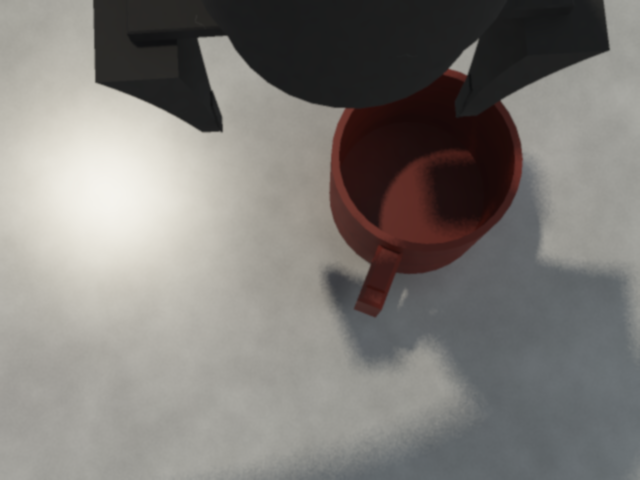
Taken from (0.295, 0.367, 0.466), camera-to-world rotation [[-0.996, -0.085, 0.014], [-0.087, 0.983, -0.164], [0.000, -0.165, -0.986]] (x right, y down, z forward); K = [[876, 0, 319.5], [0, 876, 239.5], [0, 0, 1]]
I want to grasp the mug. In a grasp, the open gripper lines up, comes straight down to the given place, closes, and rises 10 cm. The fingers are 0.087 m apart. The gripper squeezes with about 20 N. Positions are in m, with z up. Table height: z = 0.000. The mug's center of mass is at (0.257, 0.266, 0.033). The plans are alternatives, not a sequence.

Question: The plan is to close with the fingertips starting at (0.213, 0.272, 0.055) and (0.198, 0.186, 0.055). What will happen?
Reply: A finger hits the mug on the way in.

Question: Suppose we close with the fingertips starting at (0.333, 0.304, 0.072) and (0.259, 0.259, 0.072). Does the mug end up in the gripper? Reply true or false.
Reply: true

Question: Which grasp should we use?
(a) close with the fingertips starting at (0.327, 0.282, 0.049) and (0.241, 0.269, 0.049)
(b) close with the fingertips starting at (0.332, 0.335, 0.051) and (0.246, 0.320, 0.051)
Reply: (a)

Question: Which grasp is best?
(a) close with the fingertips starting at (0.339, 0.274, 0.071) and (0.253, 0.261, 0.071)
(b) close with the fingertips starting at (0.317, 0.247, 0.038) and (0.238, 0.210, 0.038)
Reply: (a)

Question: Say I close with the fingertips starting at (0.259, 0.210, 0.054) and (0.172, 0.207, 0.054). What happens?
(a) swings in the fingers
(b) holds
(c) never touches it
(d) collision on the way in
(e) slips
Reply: c

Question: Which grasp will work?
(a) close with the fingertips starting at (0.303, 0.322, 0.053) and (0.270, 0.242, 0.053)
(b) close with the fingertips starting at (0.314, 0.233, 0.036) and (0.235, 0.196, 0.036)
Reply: (a)

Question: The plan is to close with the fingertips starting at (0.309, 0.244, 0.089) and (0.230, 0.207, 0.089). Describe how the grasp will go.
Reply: The fingers miss it, and close on air.
